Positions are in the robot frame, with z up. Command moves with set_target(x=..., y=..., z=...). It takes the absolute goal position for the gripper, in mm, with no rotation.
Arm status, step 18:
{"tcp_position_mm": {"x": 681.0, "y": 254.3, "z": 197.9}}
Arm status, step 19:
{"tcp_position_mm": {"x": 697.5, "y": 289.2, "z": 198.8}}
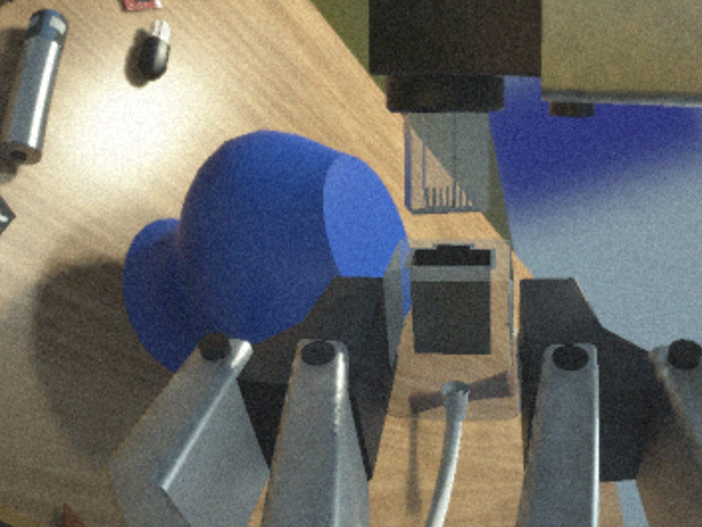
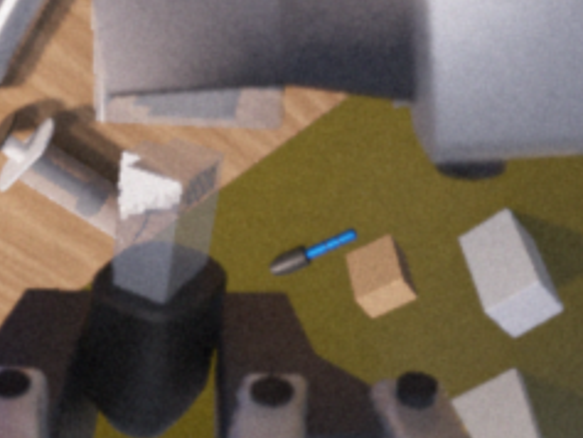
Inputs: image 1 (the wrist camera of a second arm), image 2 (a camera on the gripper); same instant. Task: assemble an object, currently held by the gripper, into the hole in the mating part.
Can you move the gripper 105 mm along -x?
set_target(x=592.5, y=289.2, z=198.8)
